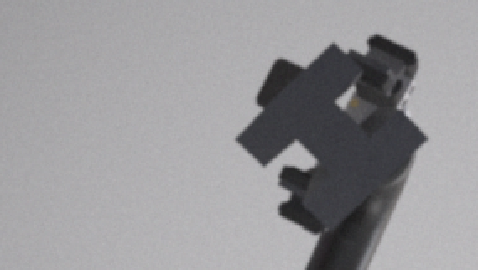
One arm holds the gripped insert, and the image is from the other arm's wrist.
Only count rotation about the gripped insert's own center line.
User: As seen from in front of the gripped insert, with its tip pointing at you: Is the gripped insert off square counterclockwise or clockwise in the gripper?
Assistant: Clockwise

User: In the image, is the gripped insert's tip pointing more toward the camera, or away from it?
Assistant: Toward

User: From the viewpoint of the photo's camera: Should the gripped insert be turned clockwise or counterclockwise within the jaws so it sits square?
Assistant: Counterclockwise
